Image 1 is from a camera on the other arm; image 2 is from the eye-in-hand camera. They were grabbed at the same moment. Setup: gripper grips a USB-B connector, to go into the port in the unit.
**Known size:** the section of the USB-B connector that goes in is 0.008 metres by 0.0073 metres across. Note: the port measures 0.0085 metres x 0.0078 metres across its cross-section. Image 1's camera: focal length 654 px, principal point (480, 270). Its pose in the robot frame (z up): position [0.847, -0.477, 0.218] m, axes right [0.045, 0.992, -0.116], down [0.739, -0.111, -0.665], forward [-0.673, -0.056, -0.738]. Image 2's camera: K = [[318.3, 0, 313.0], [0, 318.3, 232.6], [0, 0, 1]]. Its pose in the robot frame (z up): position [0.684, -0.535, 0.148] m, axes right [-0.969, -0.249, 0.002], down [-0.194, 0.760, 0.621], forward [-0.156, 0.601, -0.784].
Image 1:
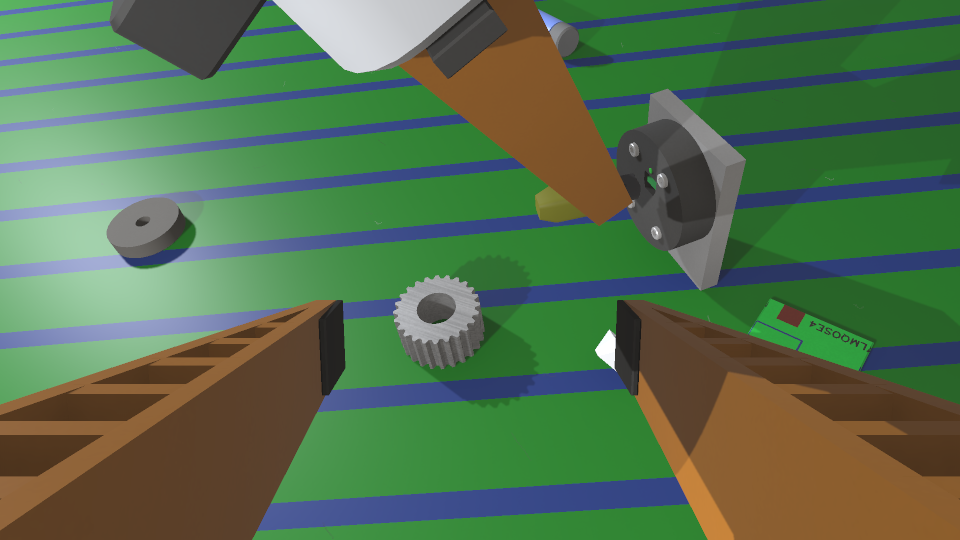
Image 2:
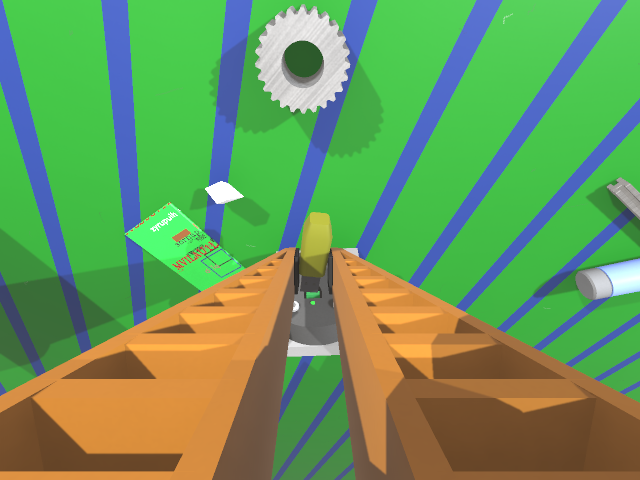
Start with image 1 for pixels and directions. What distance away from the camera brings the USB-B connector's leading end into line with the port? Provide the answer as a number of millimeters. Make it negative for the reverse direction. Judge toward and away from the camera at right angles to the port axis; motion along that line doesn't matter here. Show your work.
Image 1: tip at (636, 186), port at (649, 184)
Image 2: tip at (308, 286), port at (312, 291)
Let g be the gap along the axis, d the offset away from image 1's camera, and s the offset downward in image 1
s ≈ -0.6 mm
In image 1 it looks 4.8 mm out along the axis: 0.91 g + 0.42 d = 4.8
In image 2 it looks -1.6 mm across the axis (right is positive): 0.74 d - 0.67 s = -1.6
Solving: g = 6.5 mm, d = -2.7 mm
Answer: +2.7
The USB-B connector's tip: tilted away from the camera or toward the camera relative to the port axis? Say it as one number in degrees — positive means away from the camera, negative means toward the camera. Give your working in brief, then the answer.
Tip at (636, 186)
30 mm back along its center line: (560, 202)
If it were straight, that would be at (564, 212)
The difference has a component of 2.9 px away from the camera
At about 0.8 px/mm, that's 2.9 / 0.8 = 3.6 mm
Its rear end leans asin(3.6 / 30) = 7° that way, so its tip points toward the camera
Answer: -7
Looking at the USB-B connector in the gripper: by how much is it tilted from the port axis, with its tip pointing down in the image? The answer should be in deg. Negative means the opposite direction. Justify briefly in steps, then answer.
Tip at (636, 186)
30 mm back along its center line: (560, 202)
If it were straight, that would be at (564, 212)
The difference has a component of 10.4 px up in the image
At about 2.66 px/mm, that's 10.4 / 2.66 = 3.9 mm
Its rear end leans asin(3.9 / 30) = 7° that way, so its tip points down in the image
Answer: +7
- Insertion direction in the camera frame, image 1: [0.93, -0.33, 0.15]
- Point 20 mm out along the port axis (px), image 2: (310, 261)
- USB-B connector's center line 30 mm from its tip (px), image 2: (316, 235)
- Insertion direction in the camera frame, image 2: [0.06, 0.78, 0.62]
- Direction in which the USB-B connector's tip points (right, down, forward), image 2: [-0.12, 0.78, 0.62]
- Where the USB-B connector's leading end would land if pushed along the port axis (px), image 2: (309, 295)
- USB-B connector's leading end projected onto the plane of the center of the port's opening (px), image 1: (652, 181)
